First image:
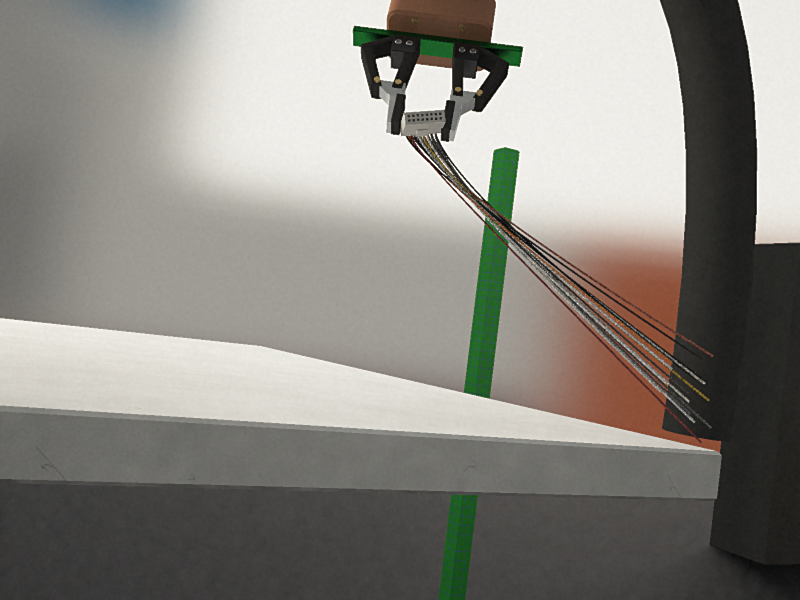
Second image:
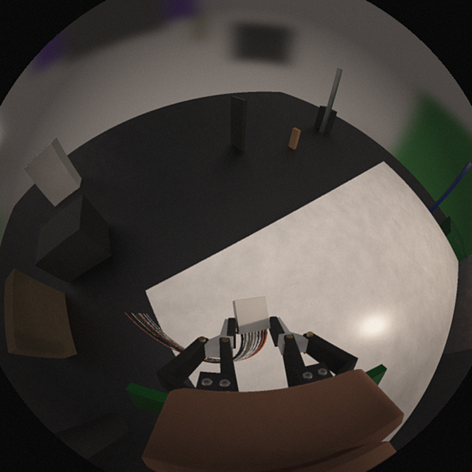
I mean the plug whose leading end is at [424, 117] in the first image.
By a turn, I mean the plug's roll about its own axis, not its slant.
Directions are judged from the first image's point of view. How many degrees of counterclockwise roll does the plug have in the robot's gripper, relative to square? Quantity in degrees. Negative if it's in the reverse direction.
14

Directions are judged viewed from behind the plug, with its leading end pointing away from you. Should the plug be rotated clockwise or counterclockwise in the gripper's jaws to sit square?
counterclockwise

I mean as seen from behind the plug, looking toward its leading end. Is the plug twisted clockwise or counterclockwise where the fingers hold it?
clockwise

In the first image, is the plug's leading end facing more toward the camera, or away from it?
toward
